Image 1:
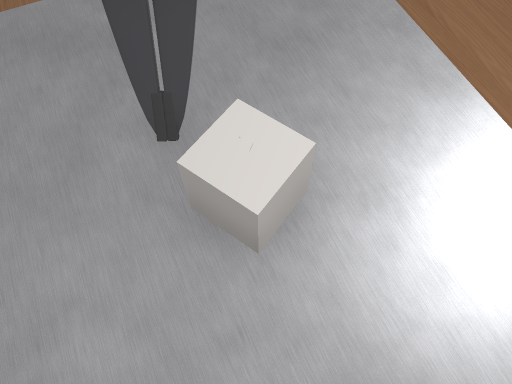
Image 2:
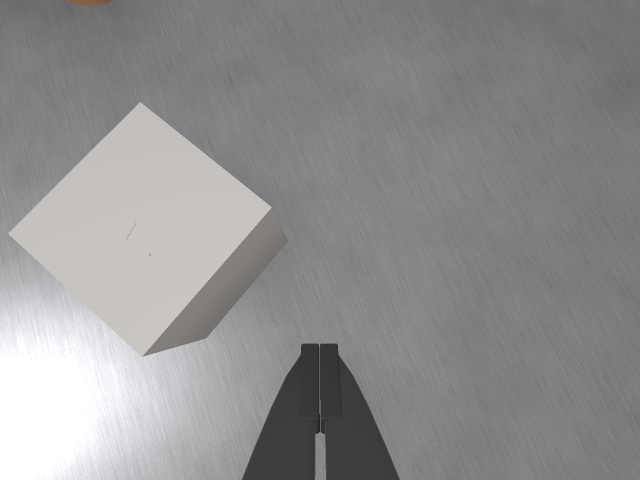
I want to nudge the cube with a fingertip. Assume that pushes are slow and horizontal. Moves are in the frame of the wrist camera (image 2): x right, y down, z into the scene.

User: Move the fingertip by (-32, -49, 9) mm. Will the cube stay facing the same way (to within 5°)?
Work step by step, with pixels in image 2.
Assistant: The push goes from (319, 350) to (241, 222).
In image 2, it goes mostly up.
The center of mass is at (178, 238). Projected to the push's height, it's at (192, 245).
The push's line passes right of the center of mass.
Pushing up, right of the center of mass, turns it counterclockwise.
Answer: No
